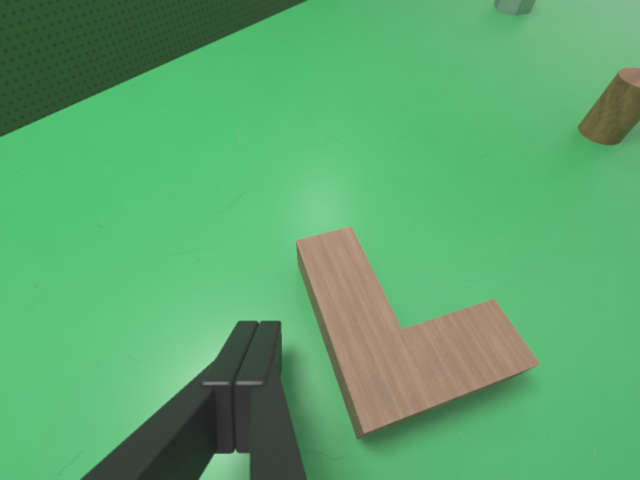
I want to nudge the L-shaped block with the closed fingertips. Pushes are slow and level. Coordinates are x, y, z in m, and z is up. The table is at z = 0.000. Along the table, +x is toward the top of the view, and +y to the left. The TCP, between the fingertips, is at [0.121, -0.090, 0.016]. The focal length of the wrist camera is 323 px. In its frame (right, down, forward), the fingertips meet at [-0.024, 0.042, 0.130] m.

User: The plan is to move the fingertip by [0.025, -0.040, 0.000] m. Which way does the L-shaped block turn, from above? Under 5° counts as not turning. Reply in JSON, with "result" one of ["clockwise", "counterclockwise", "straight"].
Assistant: {"result": "clockwise"}

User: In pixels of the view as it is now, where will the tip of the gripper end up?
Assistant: [356, 290]

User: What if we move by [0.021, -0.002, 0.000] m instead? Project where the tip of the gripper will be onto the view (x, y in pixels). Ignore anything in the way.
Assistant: [270, 297]

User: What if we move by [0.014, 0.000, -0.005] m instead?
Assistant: [265, 317]

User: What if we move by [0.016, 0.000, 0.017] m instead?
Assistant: [258, 289]
